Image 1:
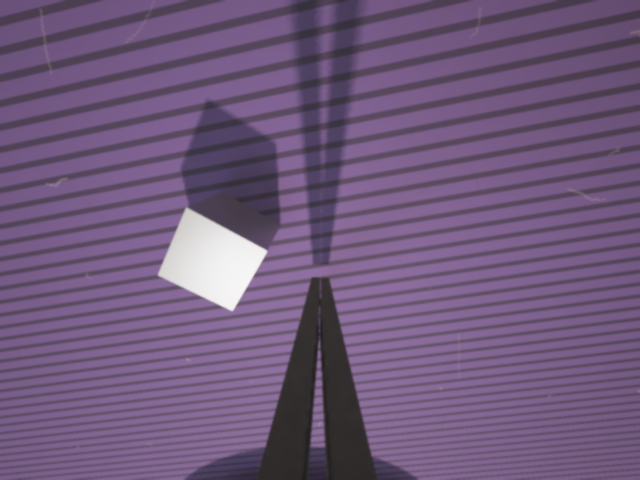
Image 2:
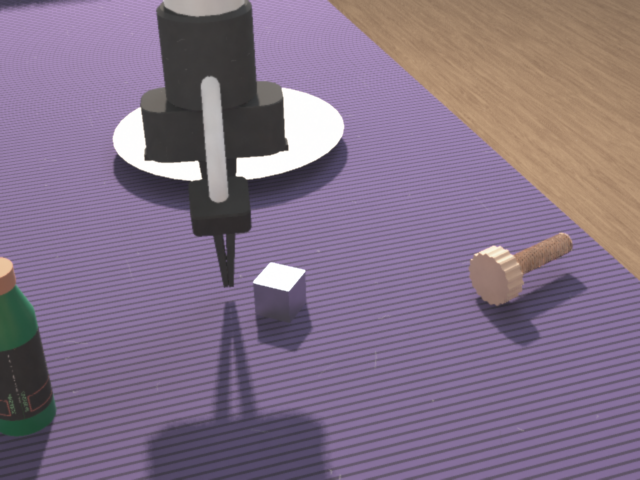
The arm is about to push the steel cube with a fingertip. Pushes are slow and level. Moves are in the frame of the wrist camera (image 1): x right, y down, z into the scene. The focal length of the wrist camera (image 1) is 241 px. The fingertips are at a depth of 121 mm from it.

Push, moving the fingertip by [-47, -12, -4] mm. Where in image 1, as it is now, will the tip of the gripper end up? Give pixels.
[222, 272]

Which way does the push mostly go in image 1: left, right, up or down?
left

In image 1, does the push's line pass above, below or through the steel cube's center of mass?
Below it

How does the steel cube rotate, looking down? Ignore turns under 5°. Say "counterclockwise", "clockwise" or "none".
clockwise

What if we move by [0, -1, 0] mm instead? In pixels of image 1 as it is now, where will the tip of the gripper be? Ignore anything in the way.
[320, 292]

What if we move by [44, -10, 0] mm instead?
[408, 274]
